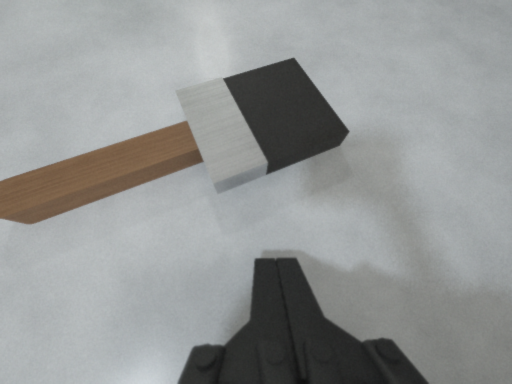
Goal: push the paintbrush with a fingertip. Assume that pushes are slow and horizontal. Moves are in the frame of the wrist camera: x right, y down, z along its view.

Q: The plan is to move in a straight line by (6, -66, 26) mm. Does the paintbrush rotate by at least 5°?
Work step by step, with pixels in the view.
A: The push goes from (275, 269) to (282, 128).
In the view, it goes mostly up.
The center of mass is at (213, 135).
The push's line passes right of the center of mass.
Pushing up, right of the center of mass, turns it counterclockwise.
Answer: Yes.

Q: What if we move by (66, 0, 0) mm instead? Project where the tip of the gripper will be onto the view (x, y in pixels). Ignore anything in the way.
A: (437, 269)

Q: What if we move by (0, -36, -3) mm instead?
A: (276, 181)

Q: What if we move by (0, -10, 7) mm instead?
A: (273, 242)
